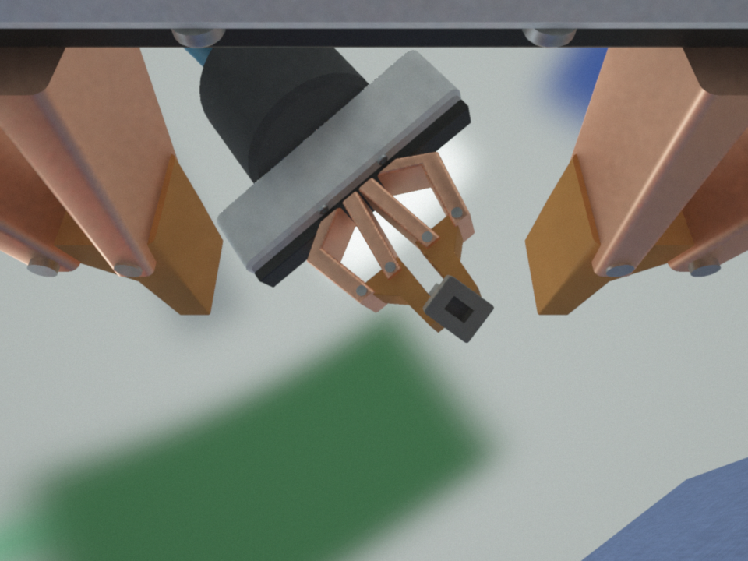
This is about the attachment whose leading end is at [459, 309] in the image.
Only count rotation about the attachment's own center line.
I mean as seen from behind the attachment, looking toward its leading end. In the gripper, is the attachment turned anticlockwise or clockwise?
clockwise
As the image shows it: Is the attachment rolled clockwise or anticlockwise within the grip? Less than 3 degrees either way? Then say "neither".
anticlockwise
